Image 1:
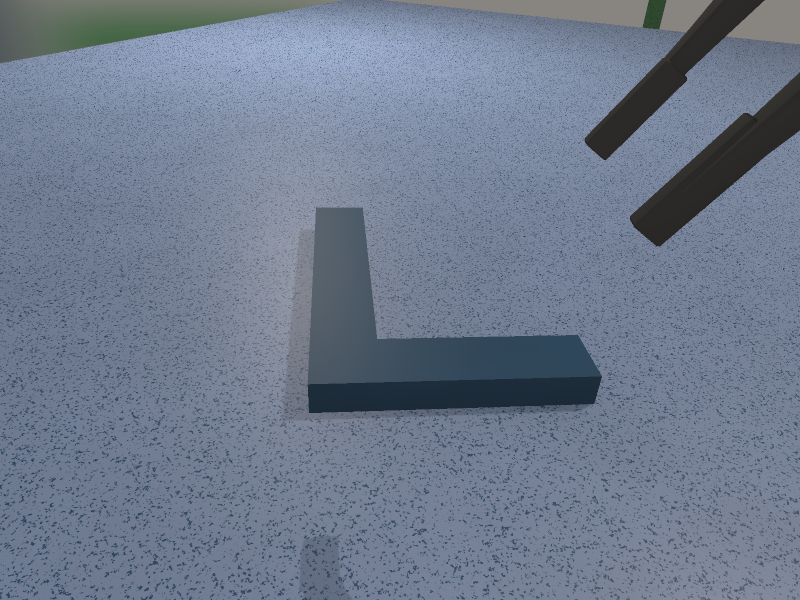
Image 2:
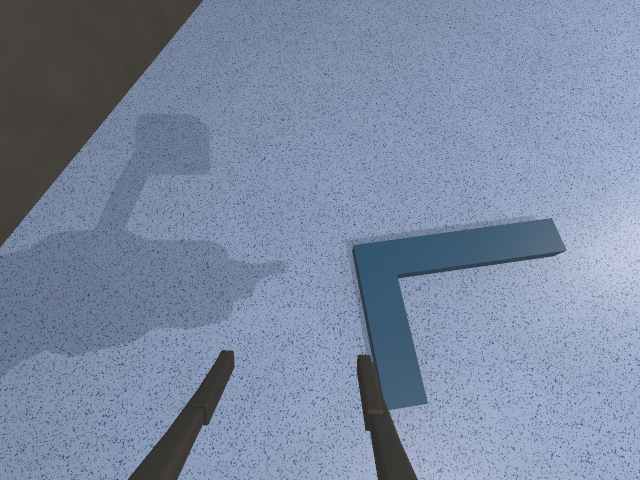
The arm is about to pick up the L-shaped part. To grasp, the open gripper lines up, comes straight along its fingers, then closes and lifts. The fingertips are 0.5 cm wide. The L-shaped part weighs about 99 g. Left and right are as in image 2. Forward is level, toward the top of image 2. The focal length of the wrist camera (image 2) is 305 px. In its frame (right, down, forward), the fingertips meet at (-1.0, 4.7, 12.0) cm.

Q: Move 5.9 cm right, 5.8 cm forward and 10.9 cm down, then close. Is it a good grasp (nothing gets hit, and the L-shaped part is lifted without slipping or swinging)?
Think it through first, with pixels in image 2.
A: Open fingertips: (352, 280) and (413, 281)
Their height above the table: 0.7 cm
Way in: clear.
The fingers overlap it by 1.1 cm from their tips.
Width at the pads: 3.0 cm
Once gripped, the pads press on it about 10° from head-on.
Weight: about 99 g
Center of mass: (434, 279)
The pads can hold that.
Answer: Yes.

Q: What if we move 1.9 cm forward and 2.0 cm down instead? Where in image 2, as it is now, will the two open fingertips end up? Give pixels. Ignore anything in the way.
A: (249, 316) and (350, 319)

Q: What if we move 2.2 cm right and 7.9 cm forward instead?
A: (295, 185) and (394, 187)

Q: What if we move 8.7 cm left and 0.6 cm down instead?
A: (28, 358) and (143, 362)

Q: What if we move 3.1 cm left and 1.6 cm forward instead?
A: (162, 317) and (278, 320)
